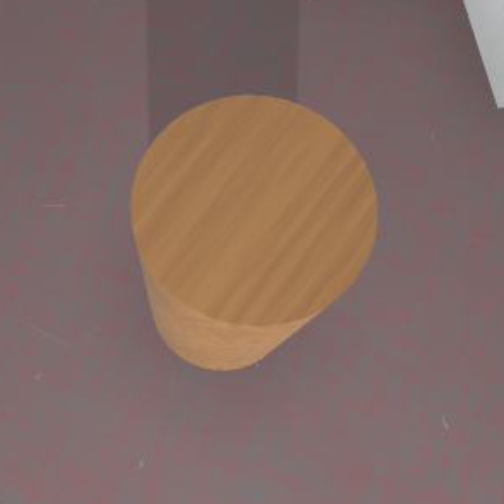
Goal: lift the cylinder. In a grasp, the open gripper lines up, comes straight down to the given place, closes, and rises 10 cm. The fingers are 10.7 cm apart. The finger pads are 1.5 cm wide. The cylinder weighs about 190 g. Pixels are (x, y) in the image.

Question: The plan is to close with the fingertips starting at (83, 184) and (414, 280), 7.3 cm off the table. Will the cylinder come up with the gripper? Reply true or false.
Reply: true
